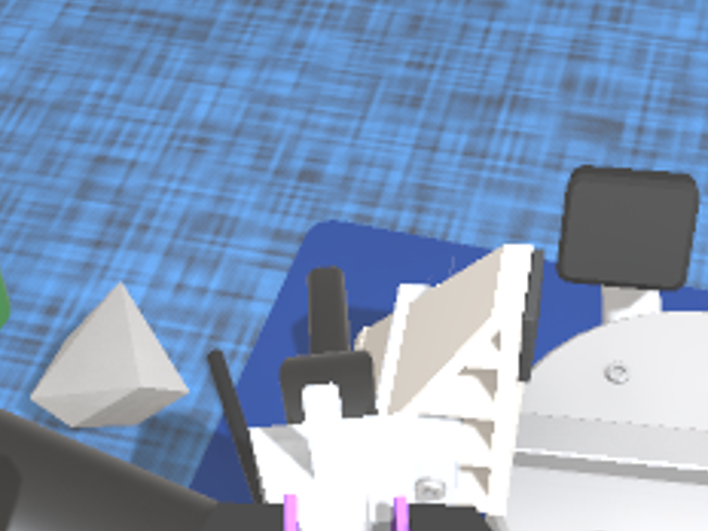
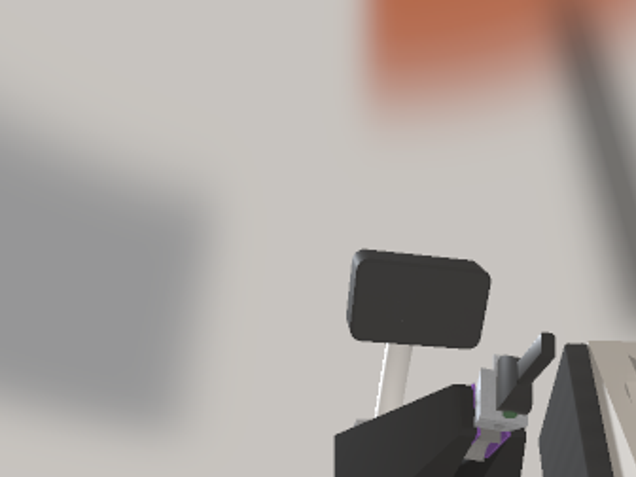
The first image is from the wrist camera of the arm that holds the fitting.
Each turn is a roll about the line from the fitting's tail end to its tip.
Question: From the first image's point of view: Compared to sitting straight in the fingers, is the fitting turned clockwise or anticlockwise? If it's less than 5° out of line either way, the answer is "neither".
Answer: Anticlockwise
